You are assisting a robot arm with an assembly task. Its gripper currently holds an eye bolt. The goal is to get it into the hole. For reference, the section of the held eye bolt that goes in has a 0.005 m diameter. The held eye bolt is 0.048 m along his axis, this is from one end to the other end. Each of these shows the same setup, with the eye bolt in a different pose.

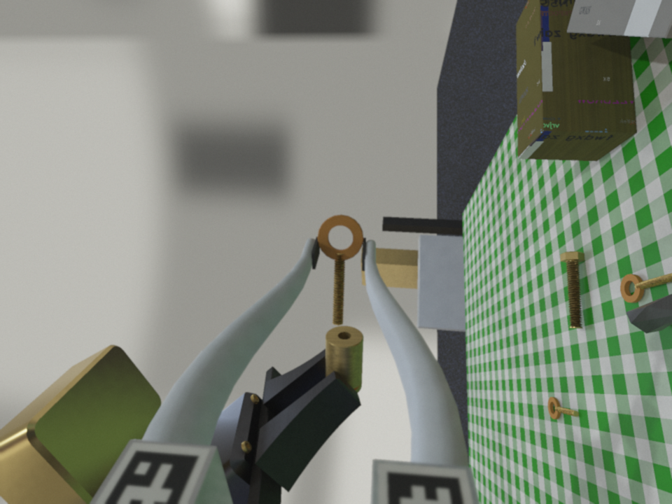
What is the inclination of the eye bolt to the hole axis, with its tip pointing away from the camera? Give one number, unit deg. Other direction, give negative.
-11

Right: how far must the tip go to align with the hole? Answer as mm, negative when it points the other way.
3

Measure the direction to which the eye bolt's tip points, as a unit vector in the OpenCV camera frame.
[-0.03, 0.98, 0.18]

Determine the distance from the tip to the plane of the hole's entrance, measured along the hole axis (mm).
7 mm

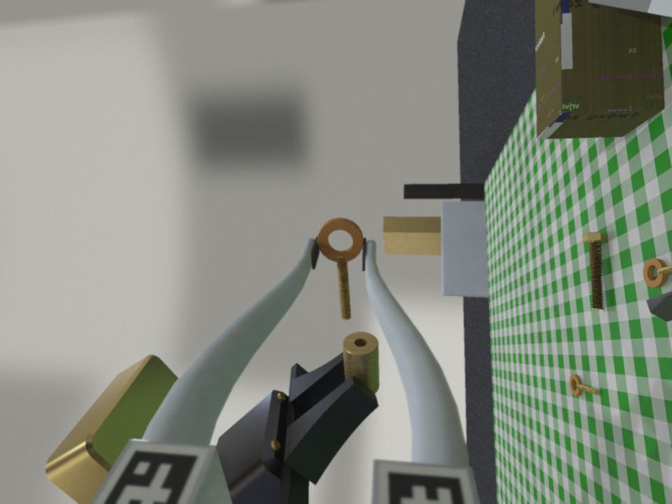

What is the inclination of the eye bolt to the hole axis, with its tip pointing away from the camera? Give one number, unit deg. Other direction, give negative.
-2

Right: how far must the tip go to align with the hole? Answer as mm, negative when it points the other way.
6

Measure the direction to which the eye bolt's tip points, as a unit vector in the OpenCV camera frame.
[0.07, 0.92, 0.39]

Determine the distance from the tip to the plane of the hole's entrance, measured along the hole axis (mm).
15 mm

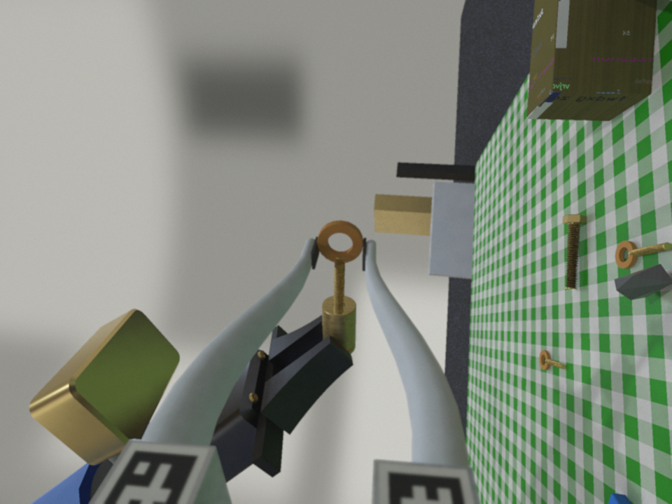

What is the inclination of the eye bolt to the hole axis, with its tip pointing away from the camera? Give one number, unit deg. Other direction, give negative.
2

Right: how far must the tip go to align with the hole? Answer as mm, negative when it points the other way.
0

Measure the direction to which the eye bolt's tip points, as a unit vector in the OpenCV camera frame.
[-0.01, 0.85, 0.52]

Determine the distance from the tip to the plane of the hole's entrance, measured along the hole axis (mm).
2 mm

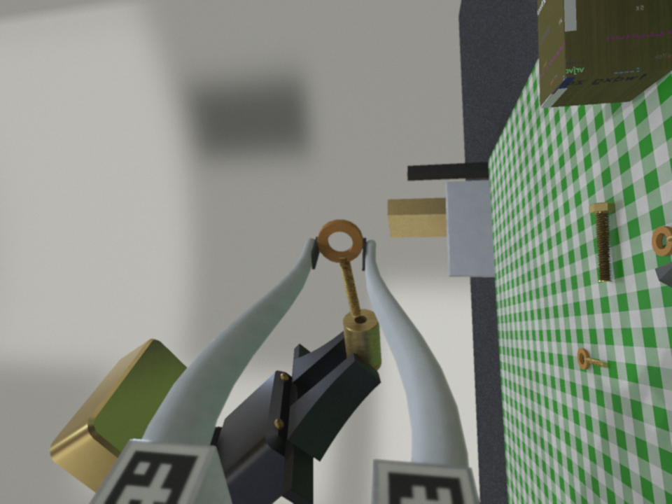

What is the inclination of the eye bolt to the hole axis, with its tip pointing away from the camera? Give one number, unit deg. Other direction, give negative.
-1

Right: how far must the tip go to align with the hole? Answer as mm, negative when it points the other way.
2

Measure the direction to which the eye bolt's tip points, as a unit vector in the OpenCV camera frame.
[0.20, 0.87, 0.44]

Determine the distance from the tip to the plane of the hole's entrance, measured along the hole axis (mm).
3 mm

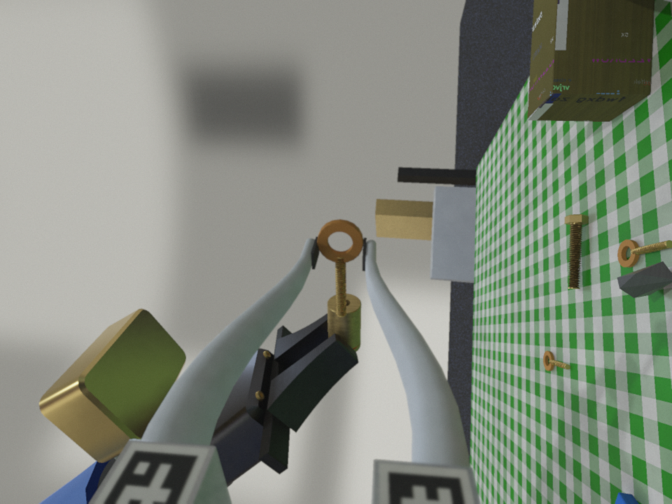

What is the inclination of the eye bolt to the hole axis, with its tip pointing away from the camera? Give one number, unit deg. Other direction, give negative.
0

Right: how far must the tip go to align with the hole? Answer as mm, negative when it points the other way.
1

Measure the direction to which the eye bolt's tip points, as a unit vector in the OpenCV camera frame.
[0.02, 0.88, 0.47]

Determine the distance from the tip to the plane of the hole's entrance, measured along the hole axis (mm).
2 mm

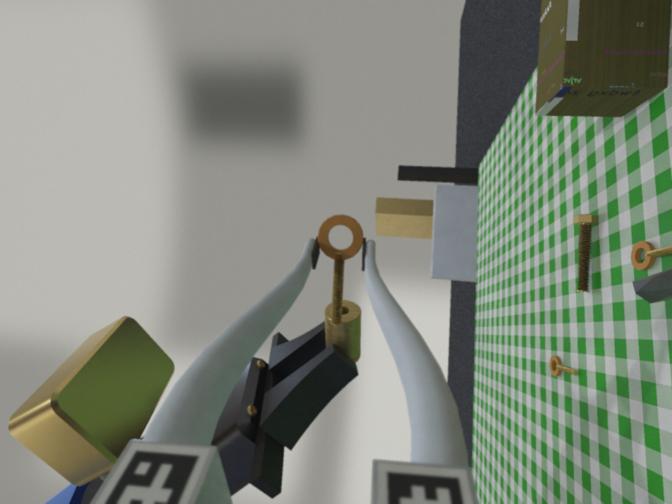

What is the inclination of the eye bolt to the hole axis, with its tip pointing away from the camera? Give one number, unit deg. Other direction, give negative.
-20

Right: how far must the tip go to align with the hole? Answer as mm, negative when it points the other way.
3

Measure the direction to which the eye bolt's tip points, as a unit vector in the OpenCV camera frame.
[-0.05, 0.99, 0.15]

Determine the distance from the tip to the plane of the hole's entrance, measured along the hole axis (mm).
1 mm

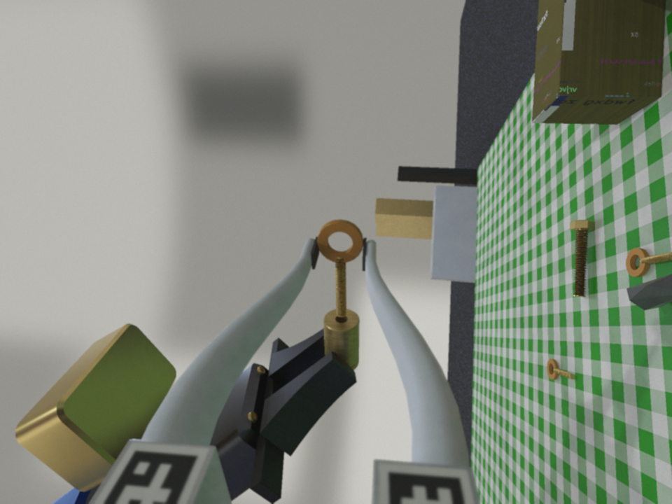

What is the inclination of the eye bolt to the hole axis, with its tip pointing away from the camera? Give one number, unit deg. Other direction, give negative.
0

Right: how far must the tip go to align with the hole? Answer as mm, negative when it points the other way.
0

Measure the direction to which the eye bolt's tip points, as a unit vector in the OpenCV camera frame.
[0.02, 0.88, 0.48]

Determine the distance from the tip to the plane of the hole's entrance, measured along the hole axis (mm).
3 mm

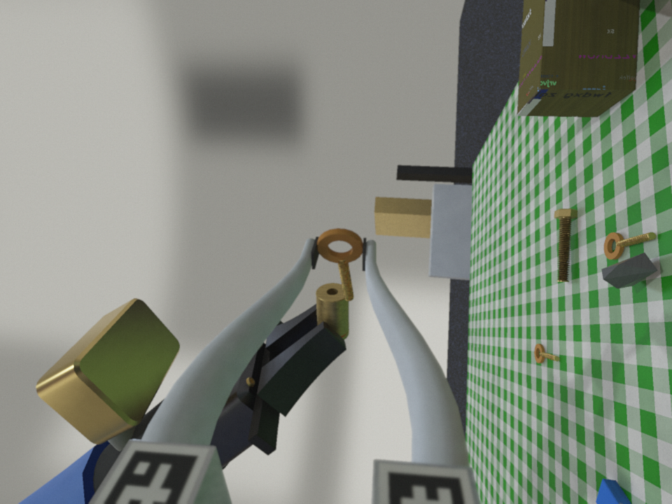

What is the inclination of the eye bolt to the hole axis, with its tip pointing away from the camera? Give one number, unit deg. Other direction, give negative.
20

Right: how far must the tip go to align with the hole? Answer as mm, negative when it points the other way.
-9

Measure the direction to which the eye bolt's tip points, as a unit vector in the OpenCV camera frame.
[0.13, 0.65, 0.75]

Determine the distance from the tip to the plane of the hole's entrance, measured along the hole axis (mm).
1 mm
